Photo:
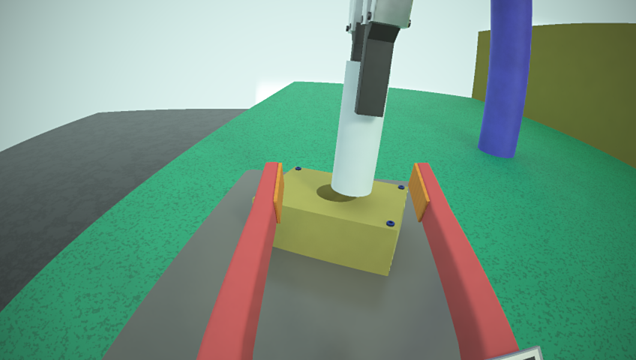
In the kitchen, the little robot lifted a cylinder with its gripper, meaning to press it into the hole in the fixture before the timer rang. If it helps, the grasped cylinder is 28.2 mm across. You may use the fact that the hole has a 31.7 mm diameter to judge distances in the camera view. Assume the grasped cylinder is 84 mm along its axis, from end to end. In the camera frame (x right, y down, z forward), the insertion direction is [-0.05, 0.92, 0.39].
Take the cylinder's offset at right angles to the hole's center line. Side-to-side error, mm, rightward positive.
10 mm
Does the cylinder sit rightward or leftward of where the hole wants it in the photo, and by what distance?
Rightward, 10 mm
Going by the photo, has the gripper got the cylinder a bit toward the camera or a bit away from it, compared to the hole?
A bit toward the camera, 14 mm.
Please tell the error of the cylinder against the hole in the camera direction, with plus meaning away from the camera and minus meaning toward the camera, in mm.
-14 mm
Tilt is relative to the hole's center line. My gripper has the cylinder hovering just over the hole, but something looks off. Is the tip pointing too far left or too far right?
Too far left.
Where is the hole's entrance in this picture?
(337, 192)
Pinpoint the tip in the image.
(351, 187)
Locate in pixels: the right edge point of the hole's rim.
(358, 194)
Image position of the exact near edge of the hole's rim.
(336, 201)
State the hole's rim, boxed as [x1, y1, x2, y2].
[316, 183, 358, 201]
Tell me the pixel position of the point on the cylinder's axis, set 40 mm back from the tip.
(359, 131)
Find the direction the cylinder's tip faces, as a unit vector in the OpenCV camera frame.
[-0.10, 0.92, 0.38]
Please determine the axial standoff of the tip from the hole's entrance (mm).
11 mm
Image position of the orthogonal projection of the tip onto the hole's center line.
(338, 178)
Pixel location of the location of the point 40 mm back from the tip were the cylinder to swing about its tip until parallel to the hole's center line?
(356, 131)
